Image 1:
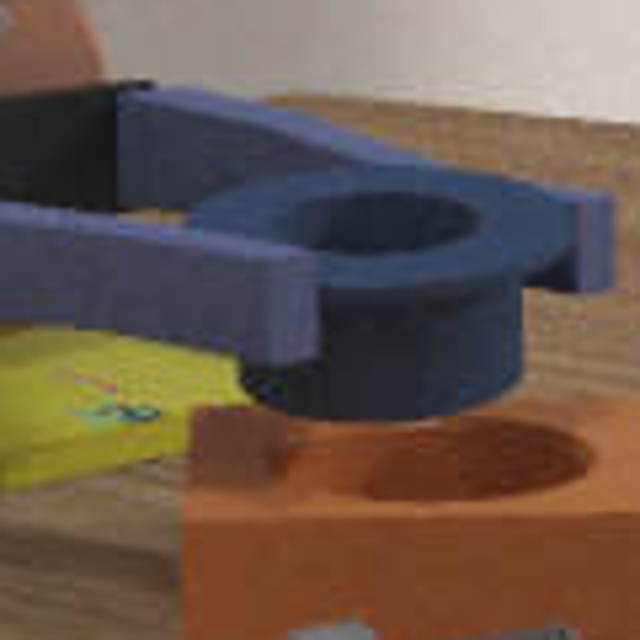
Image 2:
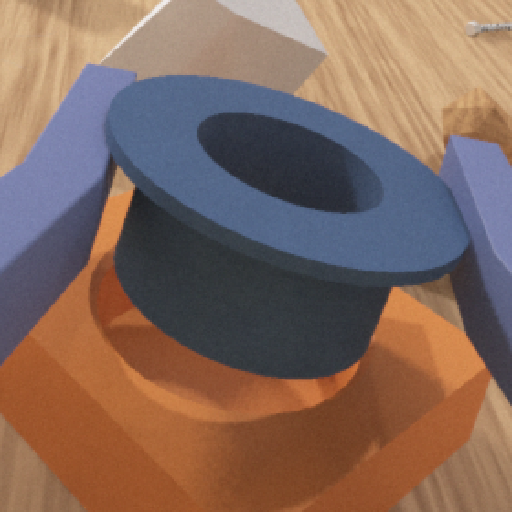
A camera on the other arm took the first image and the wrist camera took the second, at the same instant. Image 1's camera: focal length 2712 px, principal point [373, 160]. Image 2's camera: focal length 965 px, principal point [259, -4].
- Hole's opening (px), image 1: [428, 455]
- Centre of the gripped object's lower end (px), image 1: [381, 370]
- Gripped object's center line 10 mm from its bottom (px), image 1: [378, 296]
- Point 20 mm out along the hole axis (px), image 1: [428, 301]
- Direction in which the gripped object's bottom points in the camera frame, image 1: [0.03, 0.96, 0.28]
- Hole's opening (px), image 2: [233, 304]
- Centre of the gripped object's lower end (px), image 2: [244, 286]
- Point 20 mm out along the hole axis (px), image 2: [261, 189]
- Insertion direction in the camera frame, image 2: [-0.21, 0.92, 0.32]
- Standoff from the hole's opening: 10 mm
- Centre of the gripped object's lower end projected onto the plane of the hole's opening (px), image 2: [230, 342]
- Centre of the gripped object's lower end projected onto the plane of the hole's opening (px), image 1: [381, 443]
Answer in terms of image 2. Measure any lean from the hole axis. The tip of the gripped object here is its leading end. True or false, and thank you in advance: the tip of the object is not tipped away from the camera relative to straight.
True
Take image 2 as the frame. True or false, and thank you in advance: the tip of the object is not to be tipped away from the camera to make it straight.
False
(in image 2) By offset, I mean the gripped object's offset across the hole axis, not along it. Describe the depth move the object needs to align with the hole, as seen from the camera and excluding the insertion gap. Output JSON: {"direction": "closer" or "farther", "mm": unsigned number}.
{"direction": "farther", "mm": 9}
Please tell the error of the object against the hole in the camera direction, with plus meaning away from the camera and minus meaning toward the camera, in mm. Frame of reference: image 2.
-9 mm
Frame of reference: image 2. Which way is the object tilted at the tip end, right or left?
Left
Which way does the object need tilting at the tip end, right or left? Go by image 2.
Right
